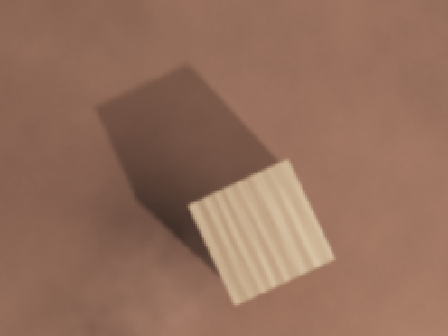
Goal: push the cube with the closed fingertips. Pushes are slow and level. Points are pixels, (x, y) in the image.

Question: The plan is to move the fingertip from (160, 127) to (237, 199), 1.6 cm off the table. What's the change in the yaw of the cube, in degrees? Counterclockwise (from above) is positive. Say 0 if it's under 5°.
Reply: 0
